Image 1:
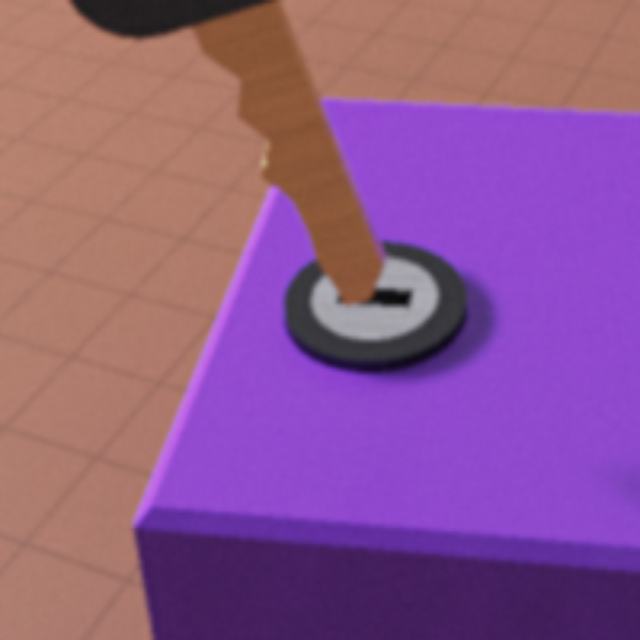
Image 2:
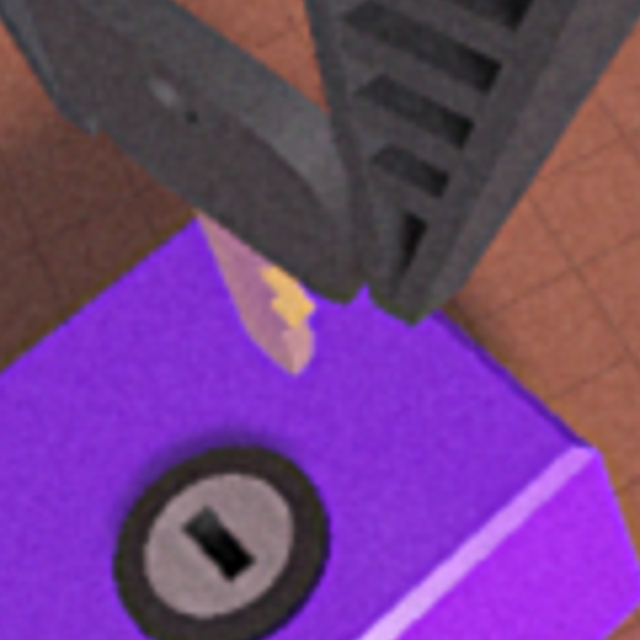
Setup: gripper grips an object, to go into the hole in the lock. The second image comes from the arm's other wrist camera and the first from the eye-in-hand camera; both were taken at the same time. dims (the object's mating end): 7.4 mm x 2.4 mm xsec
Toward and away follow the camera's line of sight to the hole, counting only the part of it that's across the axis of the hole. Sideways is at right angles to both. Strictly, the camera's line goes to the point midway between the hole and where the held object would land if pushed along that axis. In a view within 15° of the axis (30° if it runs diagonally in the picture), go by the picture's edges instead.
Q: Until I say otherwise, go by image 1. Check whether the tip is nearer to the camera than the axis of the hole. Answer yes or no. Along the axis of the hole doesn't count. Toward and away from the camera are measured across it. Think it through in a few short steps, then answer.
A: Image 1: tip at (358, 295), hole at (374, 296)
Image 2: tip at (294, 358), hole at (218, 543)
Let g be the gap along the axis, d the offset away from image 1's camera, and s the offset to the right in image 1
s ≈ -1.7 mm
In image 1 it looks 0.2 mm out along the axis: 0.78 g + 0.63 d = 0.2
In image 2 it looks 14.5 mm across the axis (right is positive): -0.97 d - 0.24 s = 14.5
Solving: g = 12.0 mm, d = -14.5 mm
=> yes
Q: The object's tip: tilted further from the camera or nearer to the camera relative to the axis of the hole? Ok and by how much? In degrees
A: nearer, 3°
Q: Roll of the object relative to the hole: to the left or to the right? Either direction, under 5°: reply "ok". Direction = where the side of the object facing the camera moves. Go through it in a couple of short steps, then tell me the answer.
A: Across its tip, its midline runs from (346, 299) to (369, 292)
Matched to the hole, that would run from (347, 297) to (369, 293)
So it's rolled about 10° to the right
=> right
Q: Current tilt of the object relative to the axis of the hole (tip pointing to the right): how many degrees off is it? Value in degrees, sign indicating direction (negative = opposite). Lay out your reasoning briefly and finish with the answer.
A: Tip at (358, 295)
20 mm back along its center line: (280, 118)
If it were straight, that would be at (346, 111)
The difference has a component of 66.4 px to the left
At about 11.61 px/mm, that's 66.4 / 11.61 = 5.7 mm
Its rear end leans asin(5.7 / 20) = 17° that way, so its tip points to the right
=> 17
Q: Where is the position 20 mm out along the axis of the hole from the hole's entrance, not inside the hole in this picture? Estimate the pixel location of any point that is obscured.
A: (366, 138)
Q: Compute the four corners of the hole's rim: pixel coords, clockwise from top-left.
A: (340, 285), (414, 290), (409, 308), (335, 303)
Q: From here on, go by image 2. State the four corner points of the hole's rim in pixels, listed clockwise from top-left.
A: (180, 527), (207, 504), (257, 560), (230, 584)
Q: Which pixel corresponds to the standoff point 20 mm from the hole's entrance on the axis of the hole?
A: (131, 437)
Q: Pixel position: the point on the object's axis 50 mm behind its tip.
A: (192, 81)
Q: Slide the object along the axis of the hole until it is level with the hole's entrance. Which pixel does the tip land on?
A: (334, 425)
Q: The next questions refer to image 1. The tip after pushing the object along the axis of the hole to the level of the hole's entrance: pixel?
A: (364, 394)
